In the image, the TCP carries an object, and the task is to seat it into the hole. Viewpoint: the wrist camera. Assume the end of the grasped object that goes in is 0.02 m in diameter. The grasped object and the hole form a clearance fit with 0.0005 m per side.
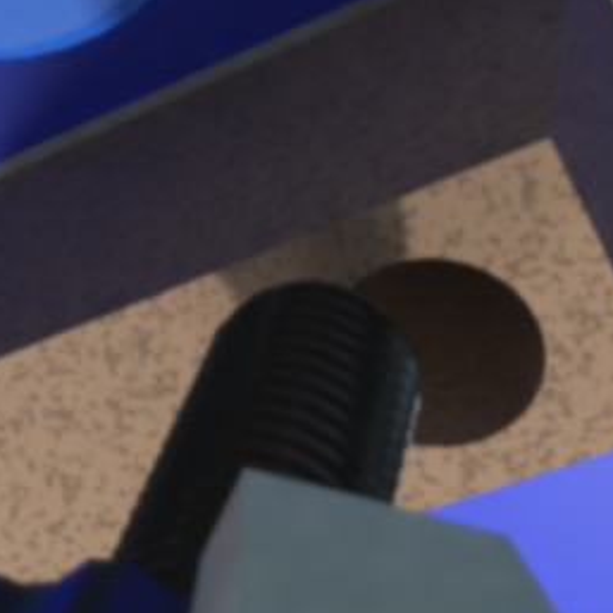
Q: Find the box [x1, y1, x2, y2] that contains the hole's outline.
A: [324, 257, 546, 447]
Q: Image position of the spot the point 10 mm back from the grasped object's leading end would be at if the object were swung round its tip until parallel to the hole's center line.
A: (296, 437)
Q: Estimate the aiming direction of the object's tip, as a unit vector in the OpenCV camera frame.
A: [0.19, -0.48, 0.86]
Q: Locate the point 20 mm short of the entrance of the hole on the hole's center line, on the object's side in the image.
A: (410, 477)
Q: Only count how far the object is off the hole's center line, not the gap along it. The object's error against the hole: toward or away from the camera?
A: Toward
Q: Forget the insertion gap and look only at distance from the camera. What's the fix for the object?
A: Move it away from the camera.
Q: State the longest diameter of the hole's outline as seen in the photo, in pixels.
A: 223
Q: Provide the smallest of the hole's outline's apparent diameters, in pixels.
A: 188
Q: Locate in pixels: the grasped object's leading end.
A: (313, 376)
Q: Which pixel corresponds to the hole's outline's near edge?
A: (458, 261)
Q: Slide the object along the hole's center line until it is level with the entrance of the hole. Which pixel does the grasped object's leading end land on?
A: (327, 325)
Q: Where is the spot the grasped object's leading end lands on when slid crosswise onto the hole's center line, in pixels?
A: (424, 407)
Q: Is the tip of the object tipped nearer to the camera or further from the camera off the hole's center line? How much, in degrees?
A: 7.0° further
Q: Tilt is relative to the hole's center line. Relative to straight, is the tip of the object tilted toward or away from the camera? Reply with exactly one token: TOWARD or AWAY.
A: AWAY
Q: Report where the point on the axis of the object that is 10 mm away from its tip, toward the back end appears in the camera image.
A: (297, 425)
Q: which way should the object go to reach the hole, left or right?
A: right
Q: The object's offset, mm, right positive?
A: -10.4 mm
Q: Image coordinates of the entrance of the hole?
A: (434, 355)
